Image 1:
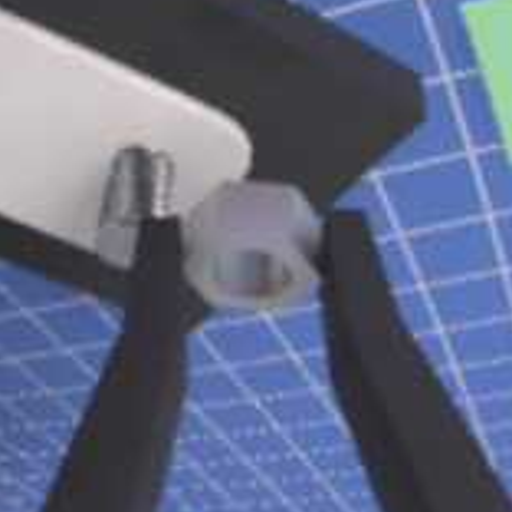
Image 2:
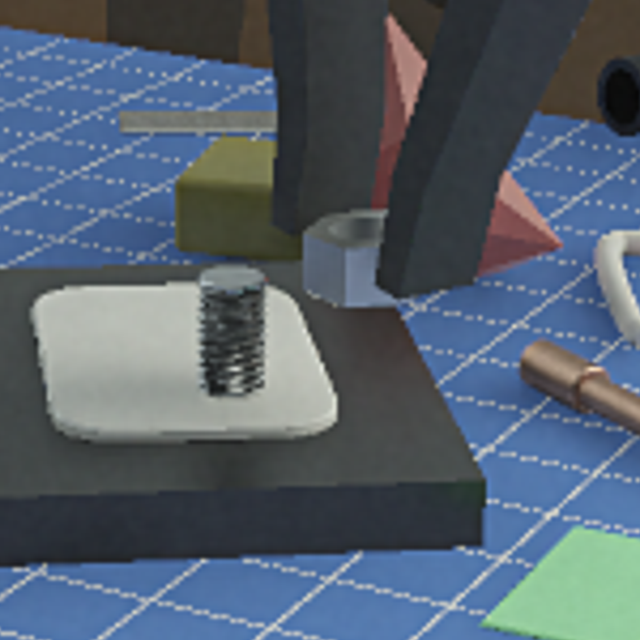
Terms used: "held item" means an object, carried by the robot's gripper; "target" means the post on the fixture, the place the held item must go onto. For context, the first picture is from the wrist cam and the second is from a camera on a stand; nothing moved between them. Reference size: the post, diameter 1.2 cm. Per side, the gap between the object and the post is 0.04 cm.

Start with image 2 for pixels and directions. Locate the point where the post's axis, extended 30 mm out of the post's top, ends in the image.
[234, 103]
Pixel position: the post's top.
[232, 276]
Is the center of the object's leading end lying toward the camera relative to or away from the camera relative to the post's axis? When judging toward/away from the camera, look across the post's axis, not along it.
toward
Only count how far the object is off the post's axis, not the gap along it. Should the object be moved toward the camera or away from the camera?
away from the camera
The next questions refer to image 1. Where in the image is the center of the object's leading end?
[255, 221]
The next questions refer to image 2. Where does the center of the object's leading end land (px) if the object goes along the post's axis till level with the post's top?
[369, 299]
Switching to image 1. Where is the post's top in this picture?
[126, 249]
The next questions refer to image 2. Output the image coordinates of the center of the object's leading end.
[369, 288]
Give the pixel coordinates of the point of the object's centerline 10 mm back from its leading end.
[369, 230]
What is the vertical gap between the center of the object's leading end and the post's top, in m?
0.0019 m
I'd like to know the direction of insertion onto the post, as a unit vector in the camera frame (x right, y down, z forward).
[-0.04, 0.91, 0.42]
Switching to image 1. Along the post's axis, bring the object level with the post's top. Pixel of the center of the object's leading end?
[256, 212]
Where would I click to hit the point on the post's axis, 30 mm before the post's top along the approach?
[97, 404]
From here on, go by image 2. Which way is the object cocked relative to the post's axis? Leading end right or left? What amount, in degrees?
right, 2.6°
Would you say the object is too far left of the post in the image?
No
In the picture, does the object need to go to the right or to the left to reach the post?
It needs to go to the left.
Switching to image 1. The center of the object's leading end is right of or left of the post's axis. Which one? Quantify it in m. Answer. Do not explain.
right, 0.0203 m
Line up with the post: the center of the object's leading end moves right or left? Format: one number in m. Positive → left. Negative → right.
+0.0203
